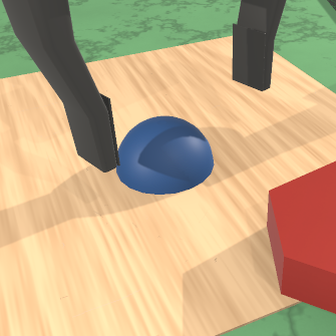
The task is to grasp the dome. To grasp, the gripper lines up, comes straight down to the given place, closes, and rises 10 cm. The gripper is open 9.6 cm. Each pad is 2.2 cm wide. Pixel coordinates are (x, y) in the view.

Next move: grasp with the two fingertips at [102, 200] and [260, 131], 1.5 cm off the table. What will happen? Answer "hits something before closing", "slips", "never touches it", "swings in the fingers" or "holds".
slips
